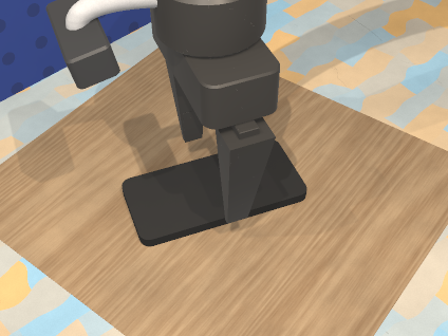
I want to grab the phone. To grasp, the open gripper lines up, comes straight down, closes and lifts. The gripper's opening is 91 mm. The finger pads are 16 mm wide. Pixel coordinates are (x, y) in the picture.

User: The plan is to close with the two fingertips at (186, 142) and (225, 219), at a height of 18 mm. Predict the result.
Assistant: The fingers miss it, and close on air.
